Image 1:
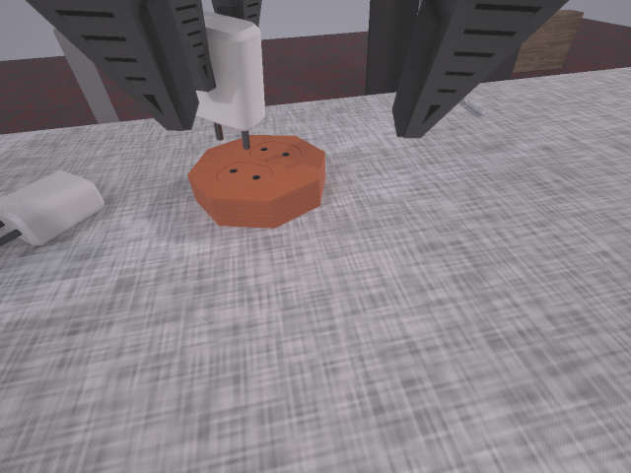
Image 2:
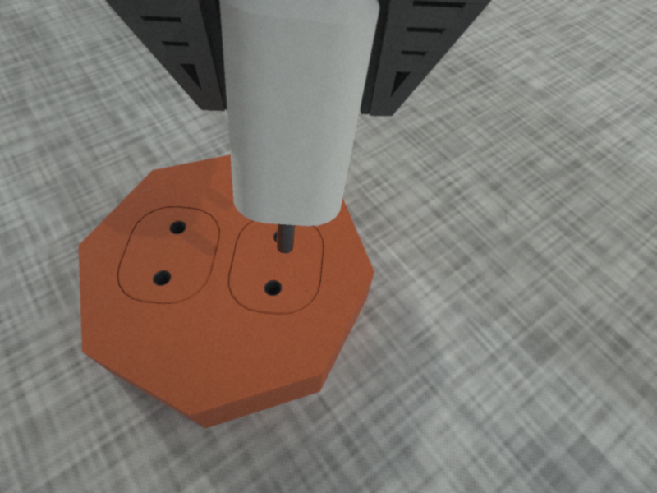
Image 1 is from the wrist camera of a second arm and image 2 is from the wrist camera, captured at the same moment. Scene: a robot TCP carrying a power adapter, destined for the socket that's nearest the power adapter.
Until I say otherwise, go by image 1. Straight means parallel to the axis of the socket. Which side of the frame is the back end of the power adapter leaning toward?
Right

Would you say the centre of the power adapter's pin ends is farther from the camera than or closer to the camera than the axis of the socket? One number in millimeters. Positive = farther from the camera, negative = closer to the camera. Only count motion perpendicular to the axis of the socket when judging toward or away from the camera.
-3

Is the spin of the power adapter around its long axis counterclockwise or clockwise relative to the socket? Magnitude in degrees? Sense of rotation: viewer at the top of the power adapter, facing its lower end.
5° counterclockwise

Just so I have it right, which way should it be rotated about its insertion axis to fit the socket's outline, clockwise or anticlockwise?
Clockwise

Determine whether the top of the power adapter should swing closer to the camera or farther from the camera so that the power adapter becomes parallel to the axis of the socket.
Farther

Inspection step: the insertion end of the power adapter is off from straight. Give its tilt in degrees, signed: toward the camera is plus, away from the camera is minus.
-9°

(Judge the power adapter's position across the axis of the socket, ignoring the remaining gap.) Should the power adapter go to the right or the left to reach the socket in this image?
The right

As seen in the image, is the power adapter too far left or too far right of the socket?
Too far left
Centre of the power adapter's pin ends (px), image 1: [233, 143]
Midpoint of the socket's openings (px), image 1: [244, 174]
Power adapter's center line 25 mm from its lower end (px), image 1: [227, 103]
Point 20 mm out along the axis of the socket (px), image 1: [238, 145]
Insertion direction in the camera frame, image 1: [0.03, 0.75, 0.66]
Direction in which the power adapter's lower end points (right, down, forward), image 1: [-0.07, 0.66, 0.75]
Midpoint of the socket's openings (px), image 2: [277, 261]
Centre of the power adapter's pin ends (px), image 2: [286, 221]
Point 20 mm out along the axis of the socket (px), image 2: [273, 226]
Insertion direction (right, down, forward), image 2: [-0.05, 0.53, 0.85]
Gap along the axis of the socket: 23 mm
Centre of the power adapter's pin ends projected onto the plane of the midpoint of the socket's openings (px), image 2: [289, 263]
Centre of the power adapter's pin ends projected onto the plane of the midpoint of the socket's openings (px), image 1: [240, 176]

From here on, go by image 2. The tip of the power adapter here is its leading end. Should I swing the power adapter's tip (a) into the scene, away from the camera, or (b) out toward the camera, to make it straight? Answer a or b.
a

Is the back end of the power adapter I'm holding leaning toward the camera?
No.
